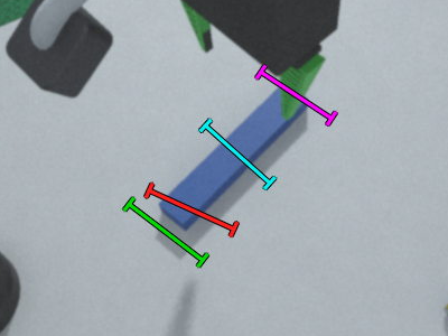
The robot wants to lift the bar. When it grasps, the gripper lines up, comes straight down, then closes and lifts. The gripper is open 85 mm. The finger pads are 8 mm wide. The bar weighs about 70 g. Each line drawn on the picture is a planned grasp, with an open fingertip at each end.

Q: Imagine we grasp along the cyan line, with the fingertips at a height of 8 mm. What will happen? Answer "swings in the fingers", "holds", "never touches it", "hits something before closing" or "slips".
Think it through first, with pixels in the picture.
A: Open fingertips: [205, 125] and [269, 183]
Way in: clear.
The fingers overlap it by 8 mm from their tips.
Width at the pads: 29 mm
Once gripped, the pads press on it about 5° from head-on.
Weight: about 70 g
Center of mass: [236, 153], 1 mm horizontally from the middle of where it's gripped
The pads can hold that.
Answer: holds
